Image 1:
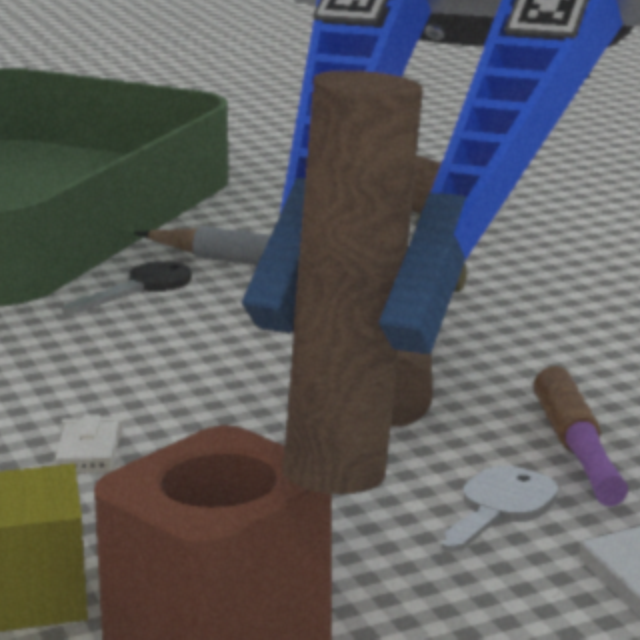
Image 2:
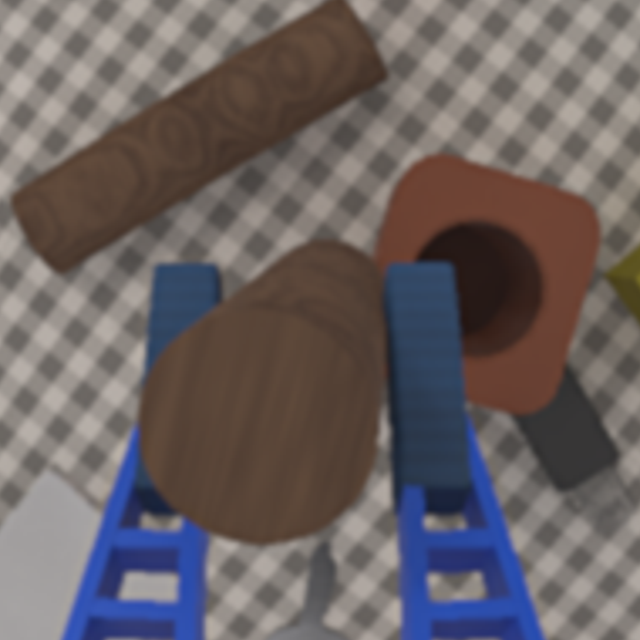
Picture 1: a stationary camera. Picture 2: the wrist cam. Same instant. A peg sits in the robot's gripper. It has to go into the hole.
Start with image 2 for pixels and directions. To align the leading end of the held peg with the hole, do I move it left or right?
right
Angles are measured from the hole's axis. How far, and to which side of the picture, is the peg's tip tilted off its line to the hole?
3° to the right
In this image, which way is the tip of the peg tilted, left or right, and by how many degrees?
Right, 3 degrees
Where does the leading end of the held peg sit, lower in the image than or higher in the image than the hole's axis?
lower
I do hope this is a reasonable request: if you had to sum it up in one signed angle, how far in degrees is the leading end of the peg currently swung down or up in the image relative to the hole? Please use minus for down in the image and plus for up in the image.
+5°
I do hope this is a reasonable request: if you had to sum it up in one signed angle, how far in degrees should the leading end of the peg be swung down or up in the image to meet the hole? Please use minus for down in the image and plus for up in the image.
-5°
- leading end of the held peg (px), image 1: (334, 471)
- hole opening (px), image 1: (219, 476)
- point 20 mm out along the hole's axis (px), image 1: (217, 394)
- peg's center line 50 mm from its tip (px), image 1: (353, 251)
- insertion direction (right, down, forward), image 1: [-0.02, 0.95, 0.31]
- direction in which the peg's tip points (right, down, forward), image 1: [-0.10, 0.96, 0.26]
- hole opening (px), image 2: (476, 289)
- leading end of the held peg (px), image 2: (325, 301)
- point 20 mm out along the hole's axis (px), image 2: (492, 294)
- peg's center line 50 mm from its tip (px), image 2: (297, 355)
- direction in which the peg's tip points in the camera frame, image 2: [0.10, -0.14, 0.99]
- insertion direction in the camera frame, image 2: [0.05, -0.05, 1.00]
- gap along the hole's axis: 6.8 mm
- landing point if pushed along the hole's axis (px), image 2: (326, 299)
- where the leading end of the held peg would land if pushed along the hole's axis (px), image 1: (334, 499)
